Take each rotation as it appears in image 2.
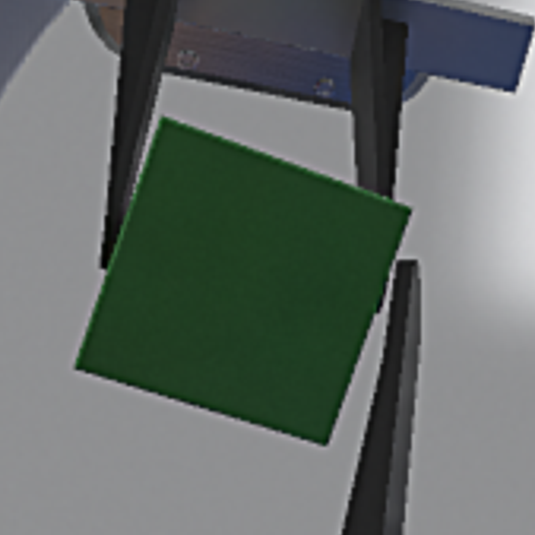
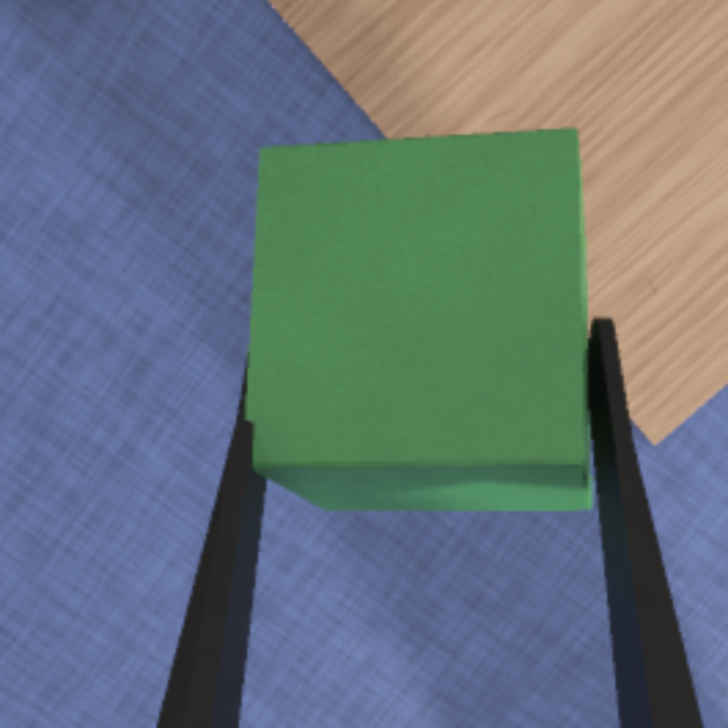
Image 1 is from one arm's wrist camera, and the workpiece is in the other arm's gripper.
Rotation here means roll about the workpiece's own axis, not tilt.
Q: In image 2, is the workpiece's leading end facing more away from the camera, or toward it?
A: away
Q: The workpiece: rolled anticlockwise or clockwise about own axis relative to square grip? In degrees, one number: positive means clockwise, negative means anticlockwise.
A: -9.6
